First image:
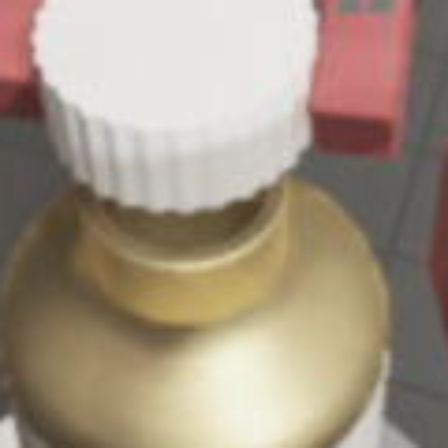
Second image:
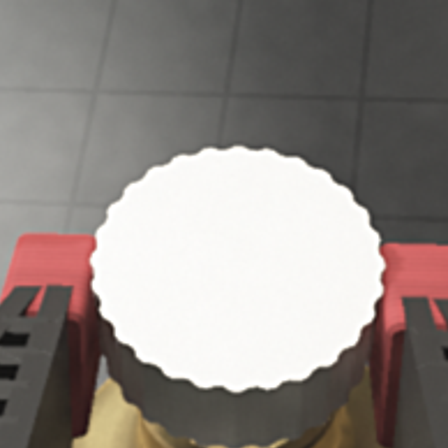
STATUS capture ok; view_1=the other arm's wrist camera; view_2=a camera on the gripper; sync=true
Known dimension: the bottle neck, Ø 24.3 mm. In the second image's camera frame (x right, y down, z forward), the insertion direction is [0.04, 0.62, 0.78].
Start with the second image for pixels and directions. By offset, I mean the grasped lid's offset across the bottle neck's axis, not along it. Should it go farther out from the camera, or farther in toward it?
Farther out from the camera, 1 mm.
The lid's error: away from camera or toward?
Toward the camera.
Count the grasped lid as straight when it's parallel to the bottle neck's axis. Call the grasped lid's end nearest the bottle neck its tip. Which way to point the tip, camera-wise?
Toward the camera.
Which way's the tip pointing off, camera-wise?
Away from the camera.
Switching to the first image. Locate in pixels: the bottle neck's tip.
(183, 181)
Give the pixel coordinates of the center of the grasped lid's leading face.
(181, 108)
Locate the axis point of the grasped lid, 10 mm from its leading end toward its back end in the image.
(175, 43)
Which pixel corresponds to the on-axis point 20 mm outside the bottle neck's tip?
(177, 66)
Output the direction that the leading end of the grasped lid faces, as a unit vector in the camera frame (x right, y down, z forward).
[0.11, 0.68, 0.72]
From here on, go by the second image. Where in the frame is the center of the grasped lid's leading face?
(235, 326)
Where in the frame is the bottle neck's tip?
(238, 378)
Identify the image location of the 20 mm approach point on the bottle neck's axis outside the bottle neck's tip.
(233, 275)
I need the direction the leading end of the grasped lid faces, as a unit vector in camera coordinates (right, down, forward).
[0.00, 0.58, 0.81]
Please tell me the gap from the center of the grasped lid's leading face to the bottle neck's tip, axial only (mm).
12 mm
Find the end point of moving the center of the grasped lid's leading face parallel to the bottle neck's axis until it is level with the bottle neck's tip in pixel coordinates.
(238, 385)
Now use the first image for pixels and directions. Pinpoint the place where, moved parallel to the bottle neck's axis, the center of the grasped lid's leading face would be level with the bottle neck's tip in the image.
(185, 174)
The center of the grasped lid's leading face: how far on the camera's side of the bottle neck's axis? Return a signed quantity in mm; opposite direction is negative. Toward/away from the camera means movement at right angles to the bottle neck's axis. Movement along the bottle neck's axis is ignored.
-1
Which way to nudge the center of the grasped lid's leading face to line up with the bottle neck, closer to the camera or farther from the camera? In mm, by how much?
closer, 1 mm
